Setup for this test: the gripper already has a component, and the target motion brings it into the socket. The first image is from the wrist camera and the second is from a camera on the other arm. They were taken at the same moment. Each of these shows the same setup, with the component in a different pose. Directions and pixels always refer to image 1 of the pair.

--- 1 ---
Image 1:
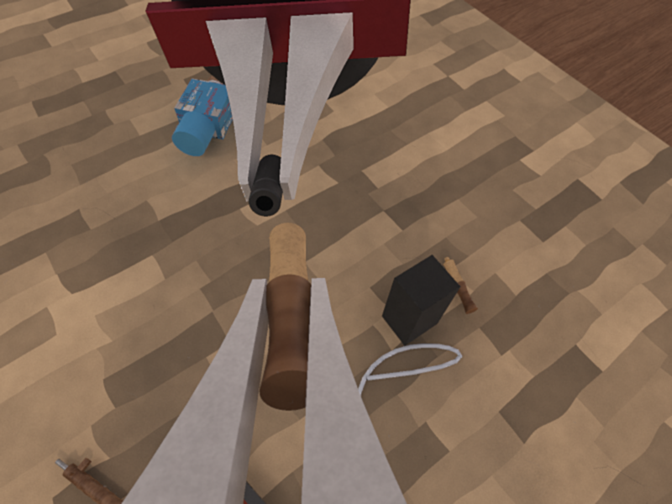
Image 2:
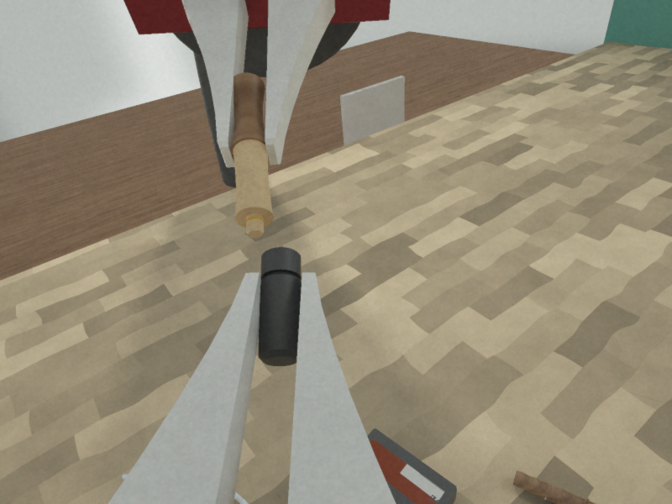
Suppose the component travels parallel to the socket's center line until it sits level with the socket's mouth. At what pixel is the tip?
(289, 212)
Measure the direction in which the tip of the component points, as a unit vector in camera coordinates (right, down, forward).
[-0.10, -0.58, 0.81]
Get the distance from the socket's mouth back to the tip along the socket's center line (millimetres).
8.1 mm

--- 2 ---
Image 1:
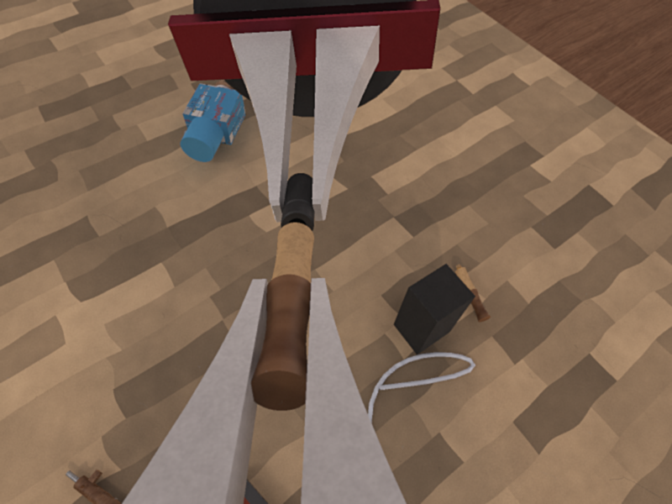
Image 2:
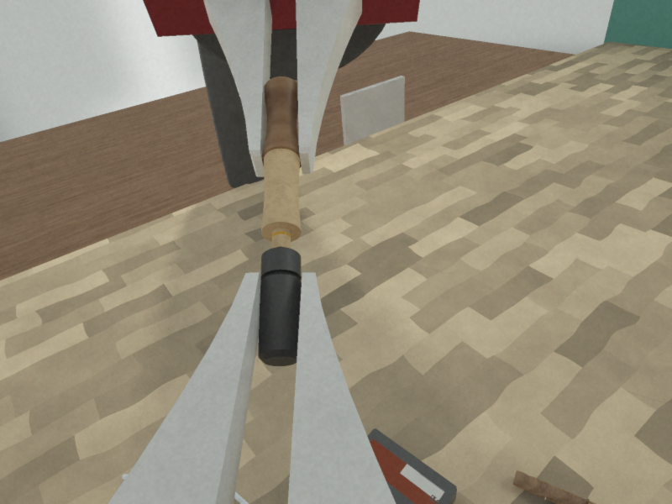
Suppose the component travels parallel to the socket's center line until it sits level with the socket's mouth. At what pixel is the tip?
(297, 225)
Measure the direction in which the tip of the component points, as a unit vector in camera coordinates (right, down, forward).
[-0.02, -0.58, 0.82]
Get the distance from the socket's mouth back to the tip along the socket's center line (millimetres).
1.4 mm

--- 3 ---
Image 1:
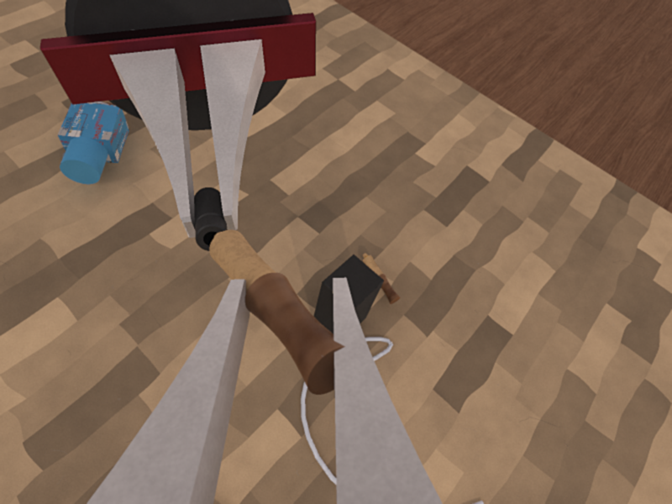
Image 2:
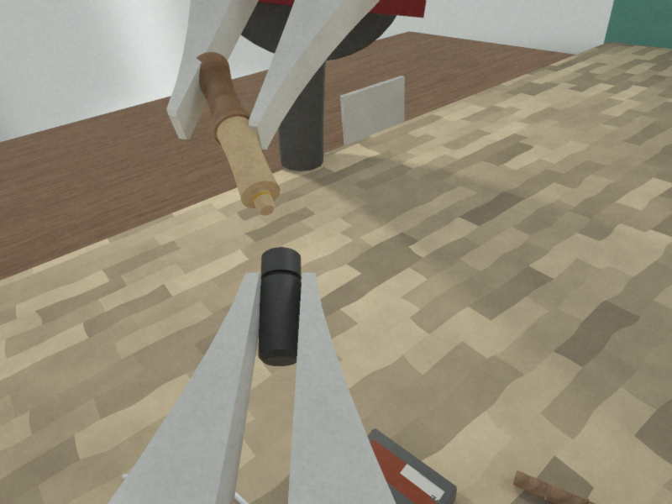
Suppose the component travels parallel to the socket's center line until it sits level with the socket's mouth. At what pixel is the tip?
(218, 220)
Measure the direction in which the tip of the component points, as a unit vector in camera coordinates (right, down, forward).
[-0.56, -0.48, 0.68]
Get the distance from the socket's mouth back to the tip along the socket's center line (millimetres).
8.8 mm

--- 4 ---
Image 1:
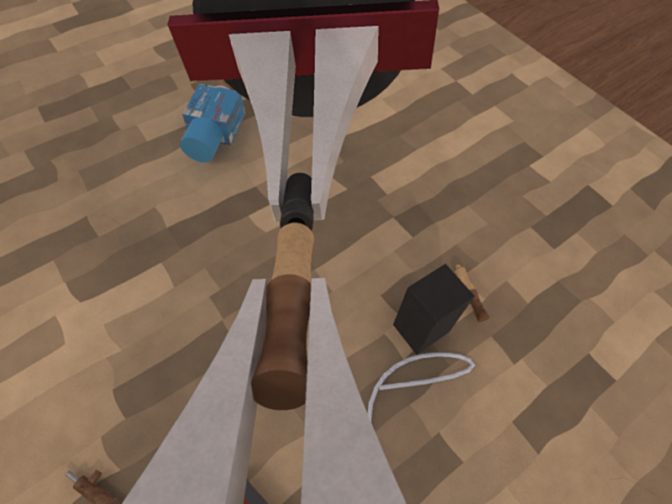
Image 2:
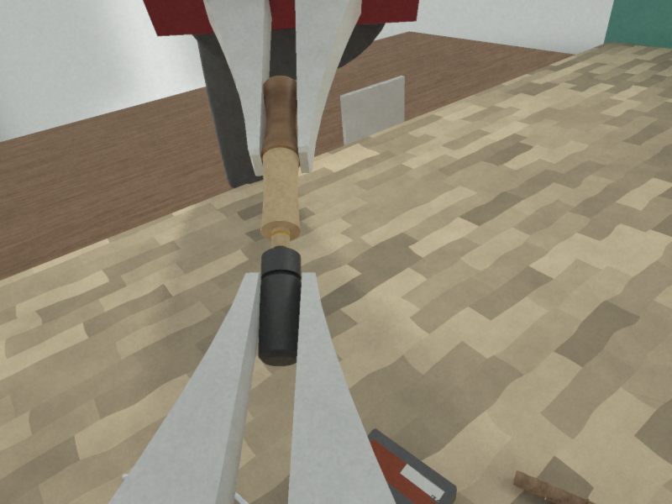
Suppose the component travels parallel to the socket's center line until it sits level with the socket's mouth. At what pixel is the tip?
(296, 225)
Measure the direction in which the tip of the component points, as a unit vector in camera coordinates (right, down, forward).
[-0.02, -0.57, 0.82]
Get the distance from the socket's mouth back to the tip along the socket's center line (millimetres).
1.8 mm

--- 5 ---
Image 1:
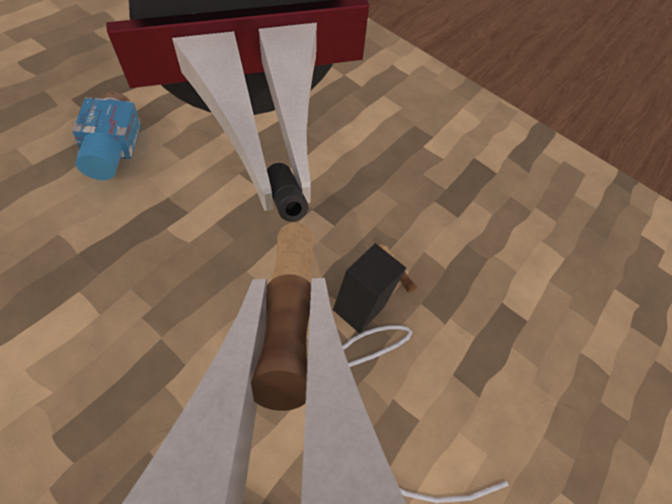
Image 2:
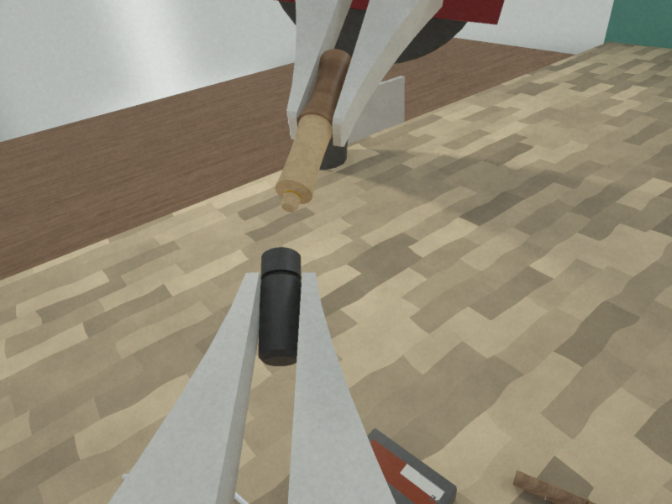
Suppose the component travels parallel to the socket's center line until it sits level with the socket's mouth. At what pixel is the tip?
(287, 206)
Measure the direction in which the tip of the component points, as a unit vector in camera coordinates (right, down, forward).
[-0.02, -0.58, 0.82]
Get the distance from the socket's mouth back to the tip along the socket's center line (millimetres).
12.2 mm
